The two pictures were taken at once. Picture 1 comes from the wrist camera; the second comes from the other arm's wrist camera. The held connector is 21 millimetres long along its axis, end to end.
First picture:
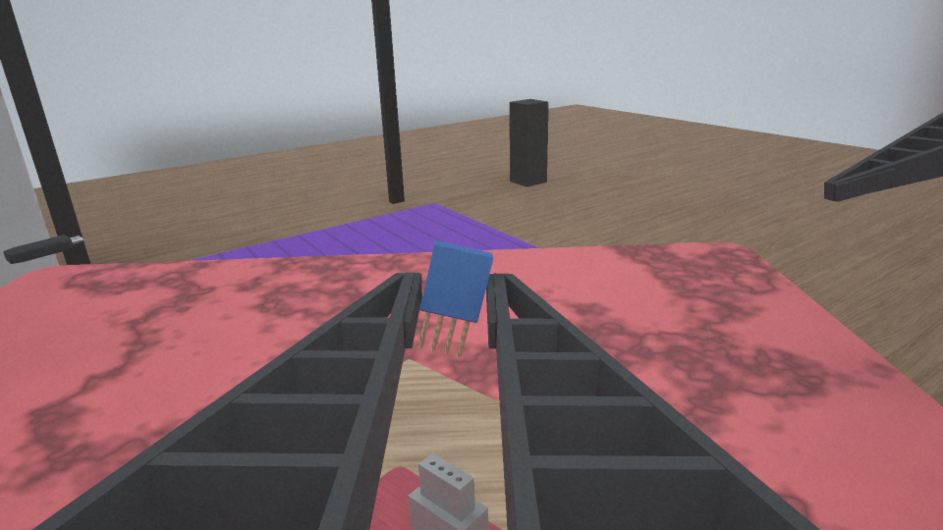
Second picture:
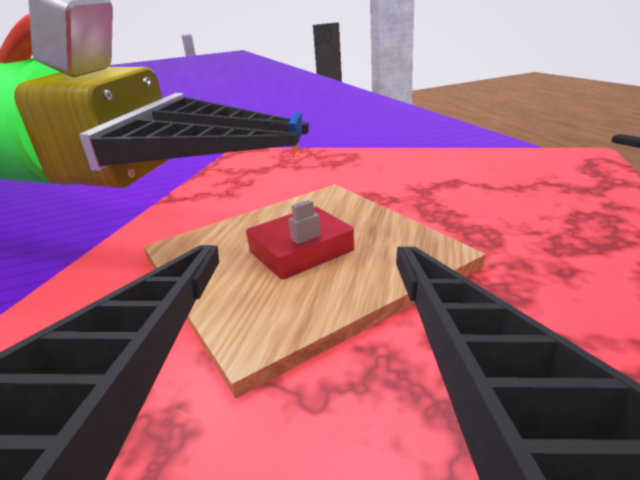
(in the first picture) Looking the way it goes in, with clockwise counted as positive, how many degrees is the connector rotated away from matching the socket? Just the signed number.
-41

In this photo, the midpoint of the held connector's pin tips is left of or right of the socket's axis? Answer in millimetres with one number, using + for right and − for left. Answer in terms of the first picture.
0.2

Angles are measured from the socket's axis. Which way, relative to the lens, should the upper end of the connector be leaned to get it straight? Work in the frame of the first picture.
Toward the lens

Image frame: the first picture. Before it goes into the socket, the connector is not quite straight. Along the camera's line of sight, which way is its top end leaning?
Away from the camera

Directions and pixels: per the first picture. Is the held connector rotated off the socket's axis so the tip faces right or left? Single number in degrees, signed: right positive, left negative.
-16

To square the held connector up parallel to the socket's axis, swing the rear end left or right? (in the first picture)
Left
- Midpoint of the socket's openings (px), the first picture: [445, 470]
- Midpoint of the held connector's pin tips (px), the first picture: [439, 351]
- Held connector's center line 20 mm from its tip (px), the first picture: [463, 252]
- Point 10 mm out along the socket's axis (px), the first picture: [443, 433]
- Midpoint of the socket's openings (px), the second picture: [302, 203]
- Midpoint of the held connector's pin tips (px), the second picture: [295, 152]
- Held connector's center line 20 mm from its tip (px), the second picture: [295, 119]
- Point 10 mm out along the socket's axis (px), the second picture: [300, 186]
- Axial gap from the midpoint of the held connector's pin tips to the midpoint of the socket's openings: 30.0 mm
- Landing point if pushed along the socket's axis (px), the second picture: [301, 203]
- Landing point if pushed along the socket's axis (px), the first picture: [446, 472]

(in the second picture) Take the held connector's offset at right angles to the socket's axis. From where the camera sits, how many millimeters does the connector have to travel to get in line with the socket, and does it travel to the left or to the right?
0.7 mm, to the right

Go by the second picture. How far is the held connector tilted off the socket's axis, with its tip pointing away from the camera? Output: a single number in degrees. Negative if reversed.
18
